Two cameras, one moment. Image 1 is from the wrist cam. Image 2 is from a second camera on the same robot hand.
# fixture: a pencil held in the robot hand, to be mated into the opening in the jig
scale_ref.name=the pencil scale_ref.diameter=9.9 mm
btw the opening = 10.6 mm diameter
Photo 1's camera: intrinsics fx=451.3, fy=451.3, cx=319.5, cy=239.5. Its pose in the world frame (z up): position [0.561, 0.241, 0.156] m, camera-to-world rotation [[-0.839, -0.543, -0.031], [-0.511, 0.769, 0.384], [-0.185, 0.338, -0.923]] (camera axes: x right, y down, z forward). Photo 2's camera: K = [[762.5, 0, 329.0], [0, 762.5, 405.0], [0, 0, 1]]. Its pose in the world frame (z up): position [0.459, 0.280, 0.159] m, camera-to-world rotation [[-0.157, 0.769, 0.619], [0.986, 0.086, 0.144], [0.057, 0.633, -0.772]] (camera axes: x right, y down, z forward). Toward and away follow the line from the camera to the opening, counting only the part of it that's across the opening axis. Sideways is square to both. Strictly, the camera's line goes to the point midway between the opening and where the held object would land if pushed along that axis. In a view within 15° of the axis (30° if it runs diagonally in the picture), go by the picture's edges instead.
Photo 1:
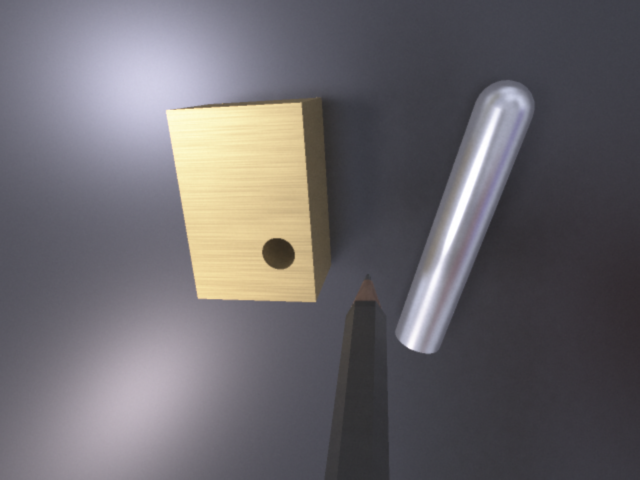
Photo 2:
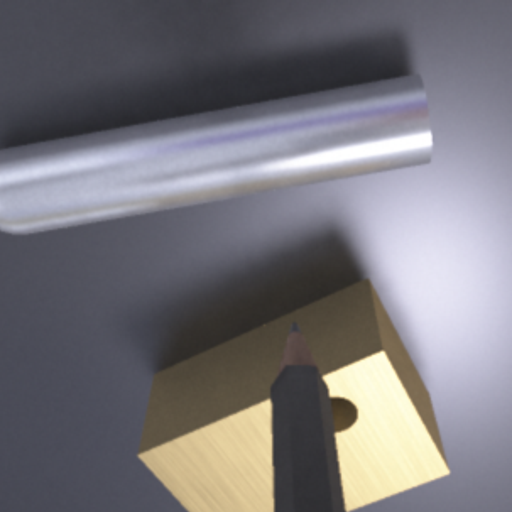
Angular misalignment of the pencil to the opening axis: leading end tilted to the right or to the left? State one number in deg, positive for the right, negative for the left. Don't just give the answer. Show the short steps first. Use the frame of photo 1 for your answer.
Leading end at (368, 275)
50 mm back along its center line: (361, 395)
If it were straight, that would be at (345, 383)
The difference has a component of 19.9 px to the right
At about 5.3 px/mm, that's 19.9 / 5.3 = 3.8 mm
Its back end leans asin(3.8 / 50) = 4° that way, so its leading end points to the left
So: -4
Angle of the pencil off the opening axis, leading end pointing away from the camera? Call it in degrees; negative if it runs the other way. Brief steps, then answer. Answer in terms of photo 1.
If it were straight, the pencil would be seen about 25° from end-on
It's seen about 27° from end-on
Its back end leans 27 - 25 = 2° further from the camera, so its leading end points nearer to the camera
So: -2
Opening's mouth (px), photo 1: (278, 253)
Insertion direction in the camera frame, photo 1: [0.18, -0.34, 0.92]
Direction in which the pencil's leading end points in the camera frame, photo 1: [0.12, -0.39, 0.91]
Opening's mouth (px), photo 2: (334, 415)
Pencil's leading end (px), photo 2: (294, 324)
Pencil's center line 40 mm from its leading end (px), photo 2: (305, 453)
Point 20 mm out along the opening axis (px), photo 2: (340, 479)
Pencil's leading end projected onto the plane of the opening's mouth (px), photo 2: (294, 311)
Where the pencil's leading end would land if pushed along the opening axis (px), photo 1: (369, 268)
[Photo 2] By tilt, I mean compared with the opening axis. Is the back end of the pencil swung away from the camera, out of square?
No
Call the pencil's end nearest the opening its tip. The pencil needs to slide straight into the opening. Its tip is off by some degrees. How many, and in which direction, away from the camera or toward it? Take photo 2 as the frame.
4 degrees, away from the camera.
